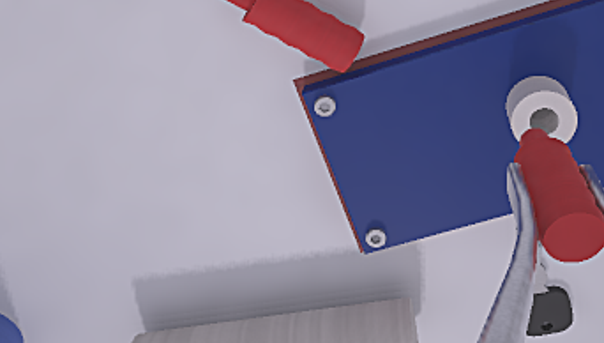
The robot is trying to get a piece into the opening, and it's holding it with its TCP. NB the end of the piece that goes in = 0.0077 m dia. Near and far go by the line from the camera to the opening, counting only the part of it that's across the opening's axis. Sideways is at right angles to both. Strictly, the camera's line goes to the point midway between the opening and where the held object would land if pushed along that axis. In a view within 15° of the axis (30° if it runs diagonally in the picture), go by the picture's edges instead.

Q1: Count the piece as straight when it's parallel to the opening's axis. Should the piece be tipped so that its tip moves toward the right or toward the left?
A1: Its tip should move toward the right.
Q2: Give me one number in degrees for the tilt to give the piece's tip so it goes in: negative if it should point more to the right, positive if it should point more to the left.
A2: -2°
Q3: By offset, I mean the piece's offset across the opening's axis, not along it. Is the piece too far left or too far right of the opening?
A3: left
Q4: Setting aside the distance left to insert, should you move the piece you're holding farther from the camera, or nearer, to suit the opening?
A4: Farther
